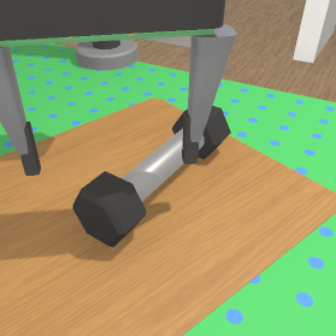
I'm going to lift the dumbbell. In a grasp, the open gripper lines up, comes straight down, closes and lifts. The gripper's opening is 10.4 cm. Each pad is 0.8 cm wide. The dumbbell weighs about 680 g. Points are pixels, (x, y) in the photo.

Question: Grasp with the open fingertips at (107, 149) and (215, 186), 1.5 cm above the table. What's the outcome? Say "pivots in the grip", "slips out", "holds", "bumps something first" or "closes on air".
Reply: holds
